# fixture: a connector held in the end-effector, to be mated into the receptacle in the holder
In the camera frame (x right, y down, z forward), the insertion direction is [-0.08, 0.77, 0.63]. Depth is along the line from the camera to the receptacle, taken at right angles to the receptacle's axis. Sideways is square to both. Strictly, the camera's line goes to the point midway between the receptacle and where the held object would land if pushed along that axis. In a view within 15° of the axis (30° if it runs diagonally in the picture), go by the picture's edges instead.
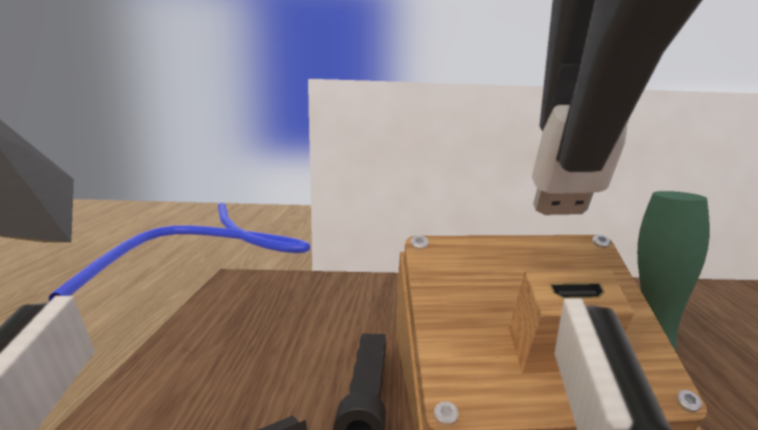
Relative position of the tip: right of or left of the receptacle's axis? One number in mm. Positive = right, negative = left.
-11.1

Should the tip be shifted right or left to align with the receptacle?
right

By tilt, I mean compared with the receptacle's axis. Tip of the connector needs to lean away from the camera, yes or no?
No

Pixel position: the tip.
(561, 209)

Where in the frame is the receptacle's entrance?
(578, 290)

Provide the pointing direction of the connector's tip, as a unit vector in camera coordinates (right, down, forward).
[-0.06, 0.73, 0.68]

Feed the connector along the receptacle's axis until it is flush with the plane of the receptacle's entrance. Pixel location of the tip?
(538, 282)

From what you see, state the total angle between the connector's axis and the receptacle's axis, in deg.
4.2°

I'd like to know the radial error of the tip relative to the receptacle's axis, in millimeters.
11.3 mm
